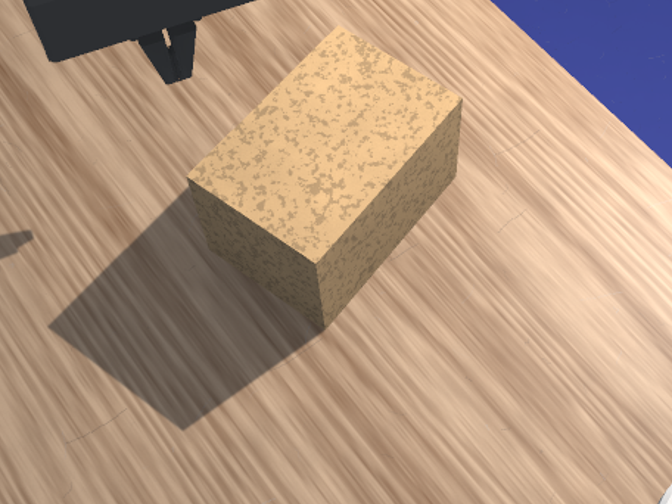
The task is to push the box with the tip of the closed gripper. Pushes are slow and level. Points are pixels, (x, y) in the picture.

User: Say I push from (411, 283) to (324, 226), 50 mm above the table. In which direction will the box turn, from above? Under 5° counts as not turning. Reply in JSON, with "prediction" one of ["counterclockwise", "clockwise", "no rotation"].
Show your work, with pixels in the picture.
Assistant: In the picture, it goes mostly left.
The center of mass is at (331, 176). Projected to the push's height, it's at (331, 168).
The push's line passes below the center of mass.
Pushing left, below the center of mass, turns it clockwise.
Answer: {"prediction": "clockwise"}
